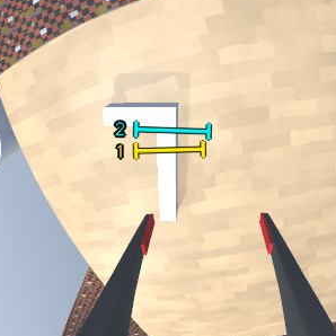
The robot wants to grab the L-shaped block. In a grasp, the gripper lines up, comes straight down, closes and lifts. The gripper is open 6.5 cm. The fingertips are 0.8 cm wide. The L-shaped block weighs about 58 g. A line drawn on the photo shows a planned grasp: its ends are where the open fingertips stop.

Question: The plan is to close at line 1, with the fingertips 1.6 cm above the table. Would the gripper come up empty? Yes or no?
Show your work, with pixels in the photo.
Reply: Open fingertips: (135, 150) and (203, 149)
Way in: clear.
The fingers overlap it by 0.5 cm from their tips.
Width at the pads: 1.7 cm
Once gripped, the pads press on it head-on.
Weight: about 58 g
Center of mass: (157, 151), 1.0 cm horizontally from the middle of where it's gripped
The pads can hold that.
Answer: No
